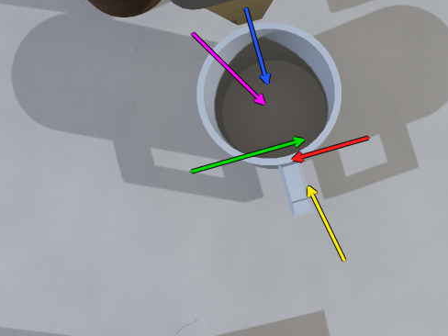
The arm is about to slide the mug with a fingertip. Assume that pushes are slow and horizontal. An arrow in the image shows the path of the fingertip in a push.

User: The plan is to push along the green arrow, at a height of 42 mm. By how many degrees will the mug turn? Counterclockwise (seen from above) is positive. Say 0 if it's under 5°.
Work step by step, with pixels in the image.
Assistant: The push goes from [192, 171] to [302, 140].
In the image, it goes mostly right.
The center of mass is at [275, 114].
The push's line passes below the center of mass.
Pushing right, below the center of mass, turns it counterclockwise.
Answer: 38
